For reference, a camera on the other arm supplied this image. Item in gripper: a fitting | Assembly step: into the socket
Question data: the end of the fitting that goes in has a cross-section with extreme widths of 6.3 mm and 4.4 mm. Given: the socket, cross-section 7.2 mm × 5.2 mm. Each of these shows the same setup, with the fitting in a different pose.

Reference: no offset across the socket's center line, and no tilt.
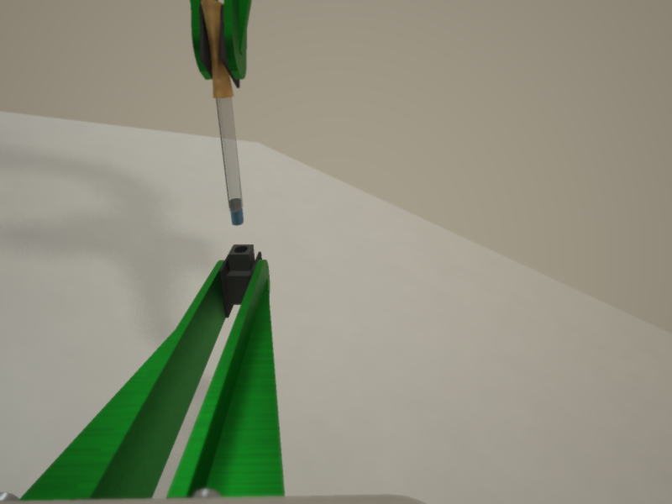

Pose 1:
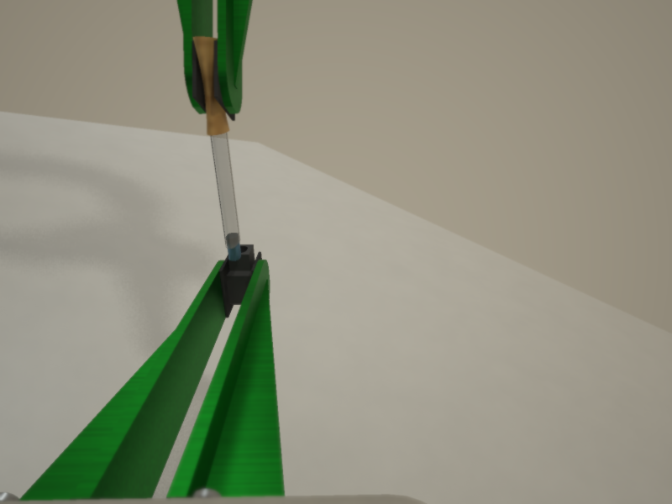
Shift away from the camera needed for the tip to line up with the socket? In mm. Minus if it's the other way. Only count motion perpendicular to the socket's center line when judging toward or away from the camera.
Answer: 10
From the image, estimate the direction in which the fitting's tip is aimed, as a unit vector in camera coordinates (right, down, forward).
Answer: [0.02, 0.91, 0.41]

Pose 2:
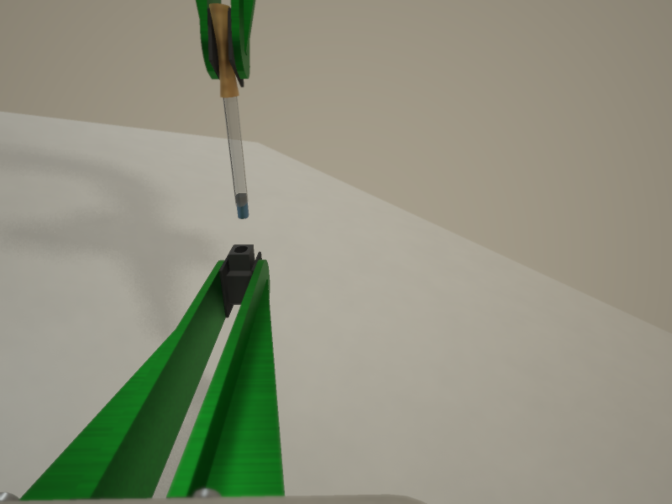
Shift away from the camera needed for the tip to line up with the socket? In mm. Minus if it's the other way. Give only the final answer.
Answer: -8
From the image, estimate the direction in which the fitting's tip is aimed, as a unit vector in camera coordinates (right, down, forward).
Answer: [0.01, 0.90, 0.43]

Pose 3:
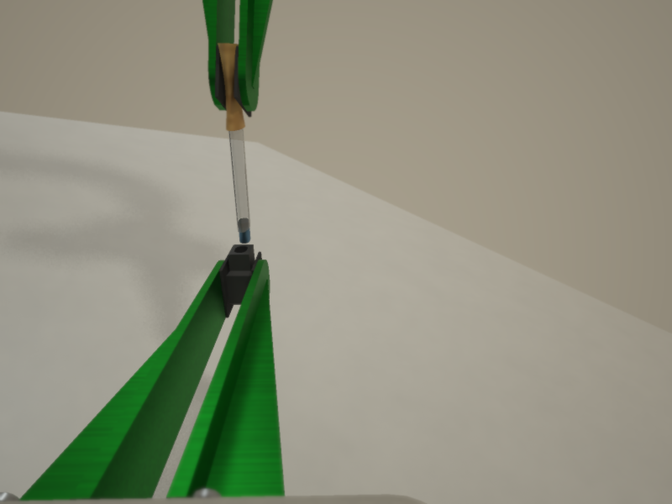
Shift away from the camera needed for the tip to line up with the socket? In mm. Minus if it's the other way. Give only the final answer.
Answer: -9
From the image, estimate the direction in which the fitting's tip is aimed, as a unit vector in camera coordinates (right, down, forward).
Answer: [-0.02, 0.90, 0.43]

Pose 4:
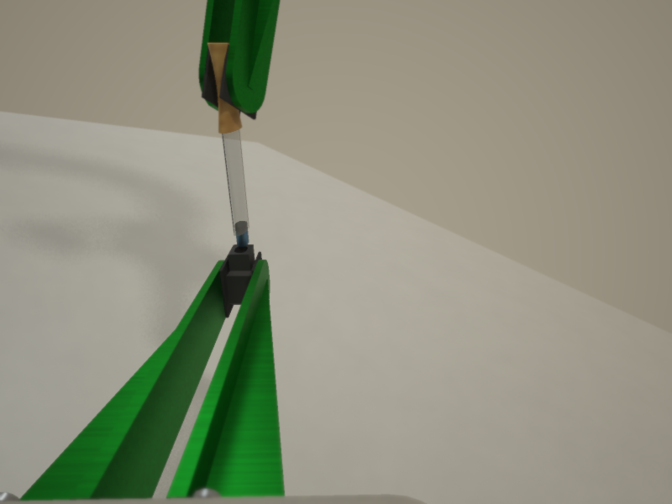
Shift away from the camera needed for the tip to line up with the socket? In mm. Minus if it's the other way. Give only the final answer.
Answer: -5
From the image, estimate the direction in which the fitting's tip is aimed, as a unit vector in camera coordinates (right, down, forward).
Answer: [-0.01, 0.89, 0.46]

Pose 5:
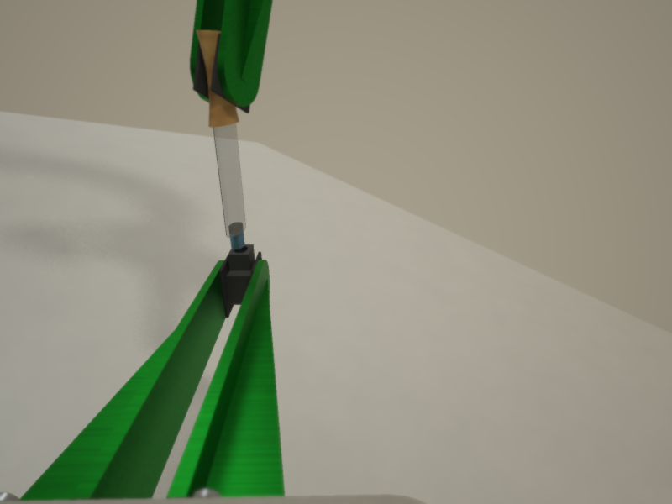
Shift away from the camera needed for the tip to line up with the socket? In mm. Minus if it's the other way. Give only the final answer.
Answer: 4
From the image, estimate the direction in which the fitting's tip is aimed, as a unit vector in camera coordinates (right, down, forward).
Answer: [0.00, 0.90, 0.43]

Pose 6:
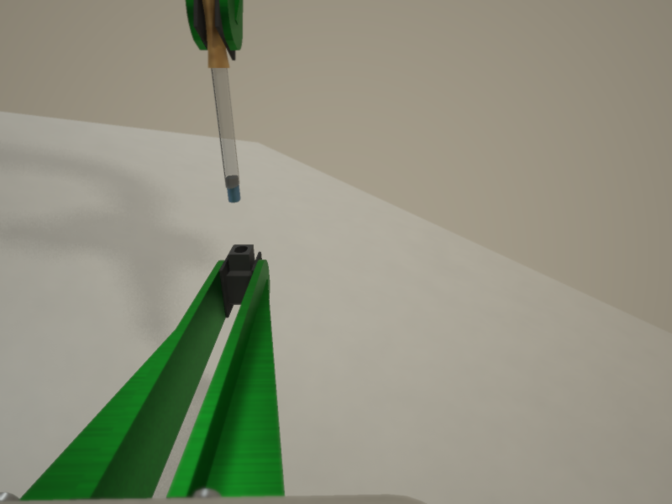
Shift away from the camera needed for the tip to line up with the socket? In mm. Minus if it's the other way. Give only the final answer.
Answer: 0
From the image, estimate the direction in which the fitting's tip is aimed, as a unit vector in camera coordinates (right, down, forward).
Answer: [0.01, 0.91, 0.41]

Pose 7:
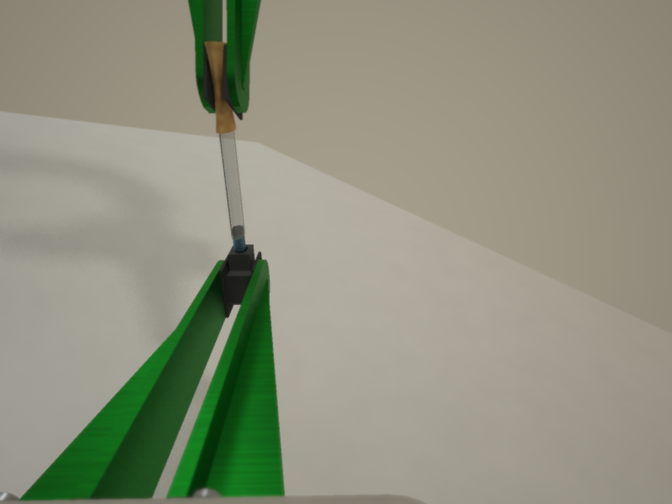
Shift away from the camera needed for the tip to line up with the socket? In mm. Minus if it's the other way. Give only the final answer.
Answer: 0
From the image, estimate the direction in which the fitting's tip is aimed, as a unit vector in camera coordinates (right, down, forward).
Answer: [0.01, 0.91, 0.41]
